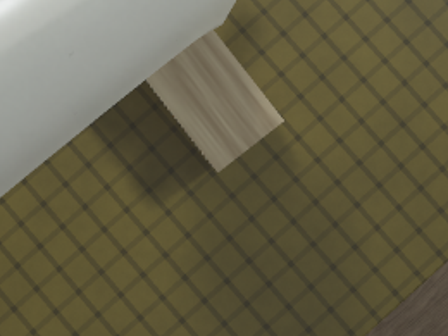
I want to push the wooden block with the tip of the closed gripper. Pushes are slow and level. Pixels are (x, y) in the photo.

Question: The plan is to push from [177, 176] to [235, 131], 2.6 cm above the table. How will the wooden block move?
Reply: It slides, and turns counterclockwise by about 35° (seen from above).
